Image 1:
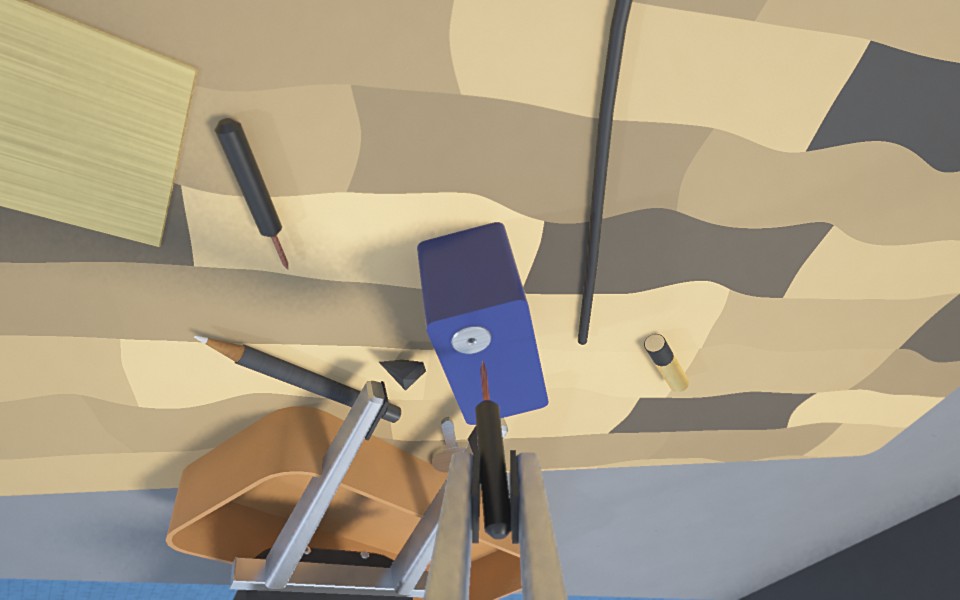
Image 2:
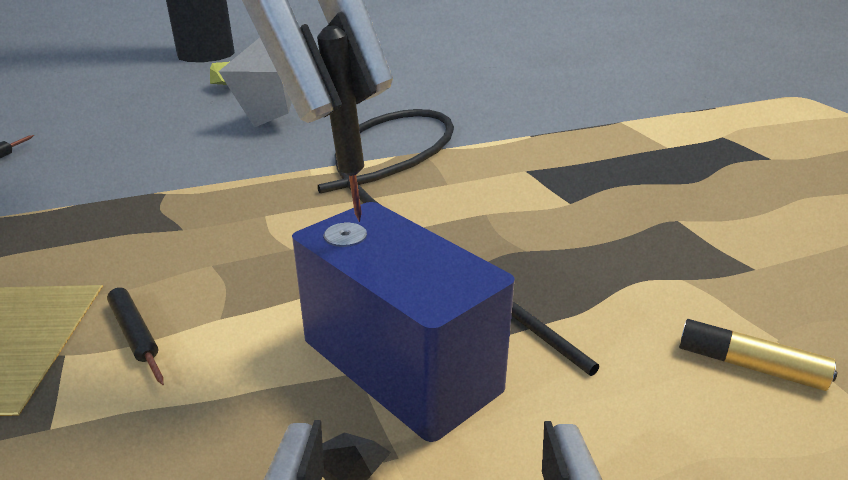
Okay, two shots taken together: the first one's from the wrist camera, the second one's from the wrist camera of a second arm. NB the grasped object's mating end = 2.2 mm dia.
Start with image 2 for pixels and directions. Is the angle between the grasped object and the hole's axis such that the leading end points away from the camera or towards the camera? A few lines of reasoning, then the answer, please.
Leading end at (359, 221)
50 mm back along its center line: (335, 62)
If it were straight, that would be at (349, 59)
The difference has a component of 1.7 px towards the camera
At about 1.06 px/mm, that's 1.7 / 1.06 = 1.6 mm
Its back end leans asin(1.6 / 50) = 2° that way, so its leading end points away from the camera
Final answer: away

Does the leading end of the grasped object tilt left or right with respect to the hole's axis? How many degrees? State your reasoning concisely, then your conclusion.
Leading end at (359, 221)
50 mm back along its center line: (335, 62)
If it were straight, that would be at (349, 59)
The difference has a component of 14.0 px left
At about 3.77 px/mm, that's 14.0 / 3.77 = 3.7 mm
Its back end leans asin(3.7 / 50) = 4° that way, so its leading end points right
Final answer: 4 degrees right

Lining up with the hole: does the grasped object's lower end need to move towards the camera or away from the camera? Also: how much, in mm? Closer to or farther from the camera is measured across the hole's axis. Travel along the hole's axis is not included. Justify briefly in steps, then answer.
Image 2: leading end at (359, 221), hole at (345, 232)
Image 1: leading end at (482, 361), hole at (471, 341)
Let g be the gap along the axis, d the offset away from image 2's camera, and s the offset to the right in image 2
s ≈ 4.6 mm
In image 2 it looks 3.0 mm out along the axis: 0.86 g + 0.5 d - 0.01 s = 3.0
In image 1 it looks 7.3 mm out along the axis: 0.77 g - 0.55 d + 0.33 s = 7.3
Solving: g = 5.3 mm, d = -3.1 mm
Final answer: 3.1 mm away

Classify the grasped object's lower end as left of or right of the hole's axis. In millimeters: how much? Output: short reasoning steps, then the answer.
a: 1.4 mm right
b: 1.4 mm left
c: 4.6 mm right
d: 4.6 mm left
Leading end at (359, 221), hole at (345, 232)
Gap along the axis ≈ 5.3 mm
Pushed straight in, it lands at (360, 236)
Its miss has a component of 14.9 px right
Scale that way ≈ 3.21 px/mm
Offset = 14.9 / 3.21 = 4.6 mm
Final answer: c
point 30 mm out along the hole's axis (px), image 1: (485, 416)
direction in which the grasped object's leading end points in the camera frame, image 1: [-0.07, -0.71, 0.70]
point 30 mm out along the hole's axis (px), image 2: (338, 143)
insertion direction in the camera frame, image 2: [0.01, 0.85, 0.52]
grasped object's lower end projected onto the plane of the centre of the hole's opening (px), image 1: (480, 349)

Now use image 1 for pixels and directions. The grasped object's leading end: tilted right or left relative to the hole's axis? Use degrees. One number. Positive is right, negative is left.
5

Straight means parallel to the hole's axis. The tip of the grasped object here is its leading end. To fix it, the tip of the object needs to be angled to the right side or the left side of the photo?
It needs to be angled to the left side.
